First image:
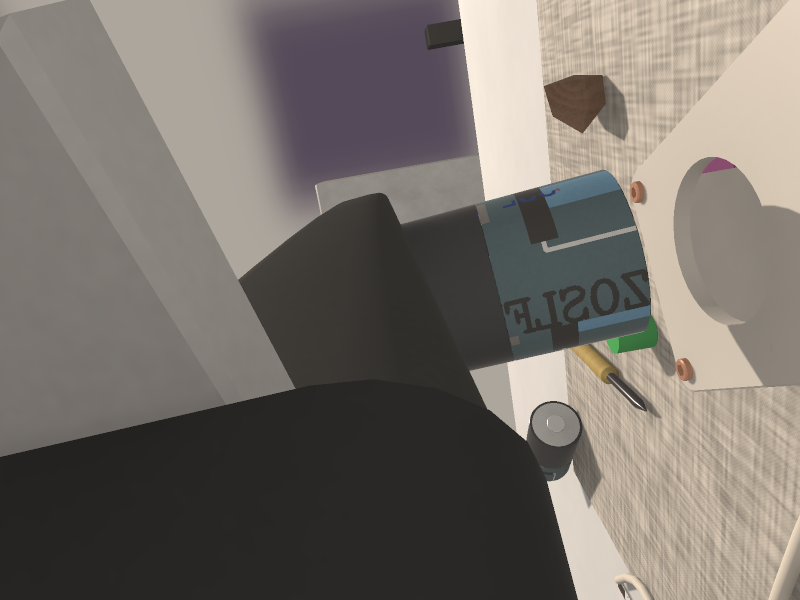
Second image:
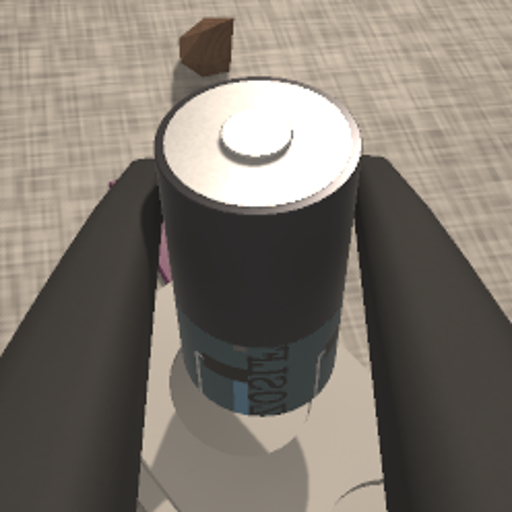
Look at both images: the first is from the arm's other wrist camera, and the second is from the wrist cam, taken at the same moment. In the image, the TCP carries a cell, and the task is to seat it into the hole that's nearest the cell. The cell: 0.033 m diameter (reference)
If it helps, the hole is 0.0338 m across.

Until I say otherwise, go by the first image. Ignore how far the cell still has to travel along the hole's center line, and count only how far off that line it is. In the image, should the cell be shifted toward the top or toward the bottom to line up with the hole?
Toward the bottom
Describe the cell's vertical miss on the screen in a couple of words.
Too far up
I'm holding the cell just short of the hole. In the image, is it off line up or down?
up
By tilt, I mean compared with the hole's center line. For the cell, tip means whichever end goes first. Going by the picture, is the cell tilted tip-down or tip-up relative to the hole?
tip-up
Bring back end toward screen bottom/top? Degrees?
Toward screen top, 4°
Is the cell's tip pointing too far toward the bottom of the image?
No
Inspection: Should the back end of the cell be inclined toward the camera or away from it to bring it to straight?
The back end should be inclined 9° toward the camera.
